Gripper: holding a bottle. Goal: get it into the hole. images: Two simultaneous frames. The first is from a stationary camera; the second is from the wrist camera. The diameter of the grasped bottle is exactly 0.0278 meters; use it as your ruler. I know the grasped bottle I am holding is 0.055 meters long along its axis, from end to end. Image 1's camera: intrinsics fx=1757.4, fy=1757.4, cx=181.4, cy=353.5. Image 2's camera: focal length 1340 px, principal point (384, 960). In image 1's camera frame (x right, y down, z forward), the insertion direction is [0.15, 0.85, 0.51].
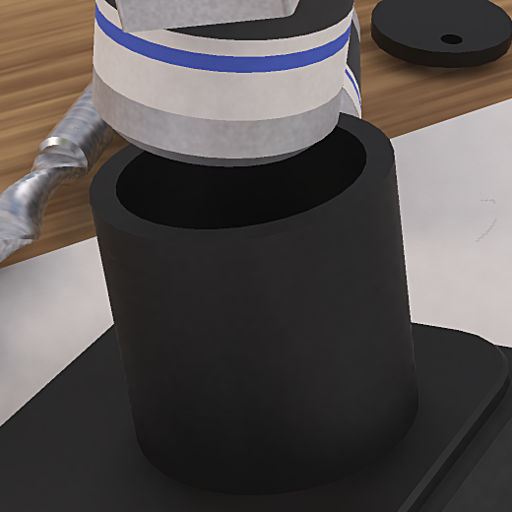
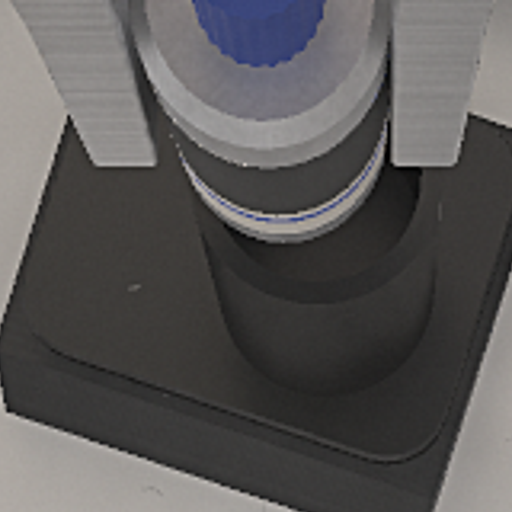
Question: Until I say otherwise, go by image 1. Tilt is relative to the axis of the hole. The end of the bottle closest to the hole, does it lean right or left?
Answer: It leans left.
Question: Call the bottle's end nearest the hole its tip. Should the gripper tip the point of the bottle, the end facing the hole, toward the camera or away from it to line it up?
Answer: Toward the camera
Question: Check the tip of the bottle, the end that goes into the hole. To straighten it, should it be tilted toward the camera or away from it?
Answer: Toward the camera
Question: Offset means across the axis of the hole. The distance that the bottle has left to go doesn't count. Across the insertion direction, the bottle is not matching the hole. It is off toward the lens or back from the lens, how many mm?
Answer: Toward the lens, 3.6 mm.
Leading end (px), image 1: (214, 118)
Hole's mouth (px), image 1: (240, 169)
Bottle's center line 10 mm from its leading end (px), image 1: (221, 35)
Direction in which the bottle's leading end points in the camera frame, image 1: [-0.07, 0.84, 0.54]
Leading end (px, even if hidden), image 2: (283, 131)
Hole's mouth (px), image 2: (316, 174)
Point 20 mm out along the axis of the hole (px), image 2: (308, 87)
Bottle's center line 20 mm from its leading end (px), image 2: (273, 75)
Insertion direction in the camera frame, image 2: [0.00, -0.04, 1.00]
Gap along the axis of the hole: 8.4 mm
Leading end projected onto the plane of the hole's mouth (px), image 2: (287, 166)
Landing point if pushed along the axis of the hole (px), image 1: (224, 185)
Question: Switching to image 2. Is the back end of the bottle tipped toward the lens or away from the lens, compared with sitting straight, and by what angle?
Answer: Toward the lens, 13°
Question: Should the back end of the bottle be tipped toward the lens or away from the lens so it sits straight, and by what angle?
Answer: Away from the lens, 13°
